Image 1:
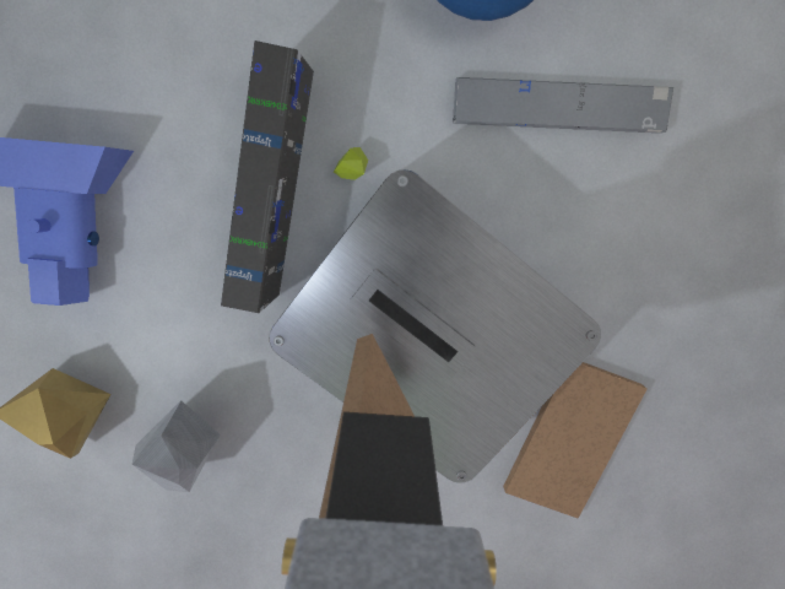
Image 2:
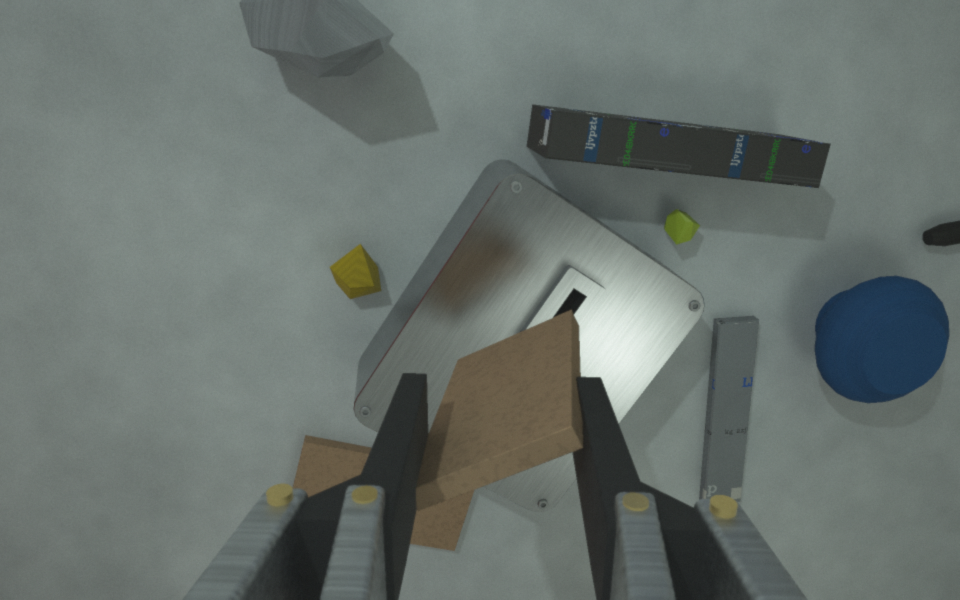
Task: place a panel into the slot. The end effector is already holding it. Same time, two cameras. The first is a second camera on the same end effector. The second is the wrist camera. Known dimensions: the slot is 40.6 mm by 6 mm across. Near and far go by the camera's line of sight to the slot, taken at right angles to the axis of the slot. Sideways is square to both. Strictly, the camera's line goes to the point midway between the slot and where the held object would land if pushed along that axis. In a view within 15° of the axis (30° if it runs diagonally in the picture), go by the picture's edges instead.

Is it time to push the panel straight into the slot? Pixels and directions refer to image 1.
Not yet. Swing the panel's rear end 13.8 deg towards the camera, pivoting on its tip. Roll it 28.7 deg counterclockwise, as seen from its rear end. Move the panel 9.5 mm right and 13.8 mm towards the camera. Then slide it straight in.
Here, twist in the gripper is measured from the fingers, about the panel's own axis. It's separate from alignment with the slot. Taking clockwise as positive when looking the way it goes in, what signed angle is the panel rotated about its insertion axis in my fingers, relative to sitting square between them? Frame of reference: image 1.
-27.8°
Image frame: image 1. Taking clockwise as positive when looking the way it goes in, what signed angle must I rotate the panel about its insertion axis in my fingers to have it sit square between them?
27.8°
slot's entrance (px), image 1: (413, 326)
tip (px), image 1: (388, 381)
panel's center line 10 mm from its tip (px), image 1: (386, 398)
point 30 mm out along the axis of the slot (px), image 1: (416, 351)
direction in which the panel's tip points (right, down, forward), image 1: [0.05, -0.45, 0.89]
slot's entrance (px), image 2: (547, 338)
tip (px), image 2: (517, 342)
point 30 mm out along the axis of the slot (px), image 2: (567, 374)
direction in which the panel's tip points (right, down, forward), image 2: [0.12, -0.31, 0.94]
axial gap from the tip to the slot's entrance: 22.2 mm
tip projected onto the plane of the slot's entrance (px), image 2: (506, 318)
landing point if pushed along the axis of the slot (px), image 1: (389, 359)
